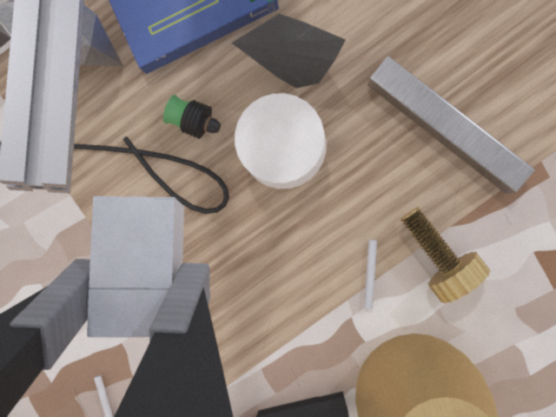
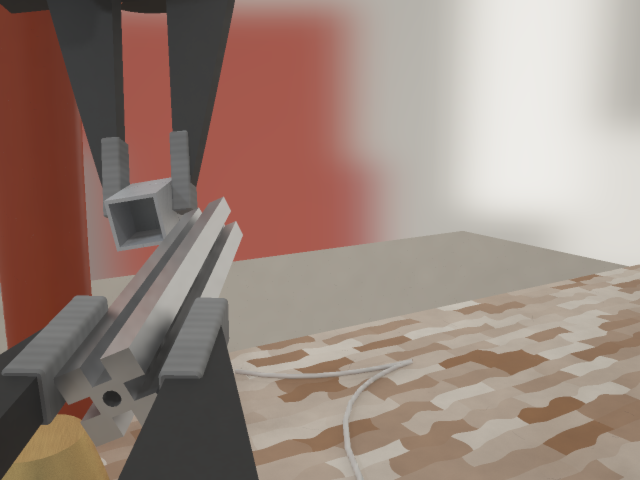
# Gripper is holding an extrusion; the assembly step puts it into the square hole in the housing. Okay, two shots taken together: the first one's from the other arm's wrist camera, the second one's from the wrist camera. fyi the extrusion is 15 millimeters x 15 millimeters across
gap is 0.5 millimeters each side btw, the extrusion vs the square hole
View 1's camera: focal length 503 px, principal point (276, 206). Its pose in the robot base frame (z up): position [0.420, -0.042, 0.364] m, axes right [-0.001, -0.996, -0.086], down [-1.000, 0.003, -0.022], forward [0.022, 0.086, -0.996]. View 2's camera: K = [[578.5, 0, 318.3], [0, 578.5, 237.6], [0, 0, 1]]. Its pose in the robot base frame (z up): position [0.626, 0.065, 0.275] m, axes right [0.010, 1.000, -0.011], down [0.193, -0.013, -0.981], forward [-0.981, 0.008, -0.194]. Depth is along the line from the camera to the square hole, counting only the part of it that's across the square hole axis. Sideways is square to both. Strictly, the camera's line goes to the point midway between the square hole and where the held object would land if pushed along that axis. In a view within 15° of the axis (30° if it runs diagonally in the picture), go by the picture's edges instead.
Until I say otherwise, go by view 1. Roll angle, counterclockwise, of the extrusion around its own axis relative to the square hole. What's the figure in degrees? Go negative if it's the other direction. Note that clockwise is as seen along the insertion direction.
15
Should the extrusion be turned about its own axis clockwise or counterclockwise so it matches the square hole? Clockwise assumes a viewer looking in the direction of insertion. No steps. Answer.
clockwise
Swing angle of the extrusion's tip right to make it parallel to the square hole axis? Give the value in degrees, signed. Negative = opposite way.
1
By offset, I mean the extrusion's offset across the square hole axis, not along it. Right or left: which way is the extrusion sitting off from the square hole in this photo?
left
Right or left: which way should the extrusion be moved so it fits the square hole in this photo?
right
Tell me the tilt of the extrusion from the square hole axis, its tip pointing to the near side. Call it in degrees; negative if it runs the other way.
1
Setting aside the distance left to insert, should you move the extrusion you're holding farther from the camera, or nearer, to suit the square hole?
Nearer
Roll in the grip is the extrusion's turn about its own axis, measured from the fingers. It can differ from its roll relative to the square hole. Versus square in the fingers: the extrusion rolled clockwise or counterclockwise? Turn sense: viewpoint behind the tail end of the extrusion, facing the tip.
counterclockwise
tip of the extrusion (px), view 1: (36, 187)
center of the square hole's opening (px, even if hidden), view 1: (142, 201)
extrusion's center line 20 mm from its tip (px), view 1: (42, 112)
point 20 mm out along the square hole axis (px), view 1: (145, 123)
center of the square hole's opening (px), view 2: (136, 222)
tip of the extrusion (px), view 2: (213, 224)
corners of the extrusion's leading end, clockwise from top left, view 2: (184, 213), (223, 196), (243, 234), (204, 251)
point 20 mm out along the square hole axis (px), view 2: (117, 238)
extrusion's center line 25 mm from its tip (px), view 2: (200, 247)
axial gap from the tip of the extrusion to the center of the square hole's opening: 4 mm
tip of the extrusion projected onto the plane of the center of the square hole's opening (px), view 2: (215, 221)
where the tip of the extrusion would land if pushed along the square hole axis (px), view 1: (35, 202)
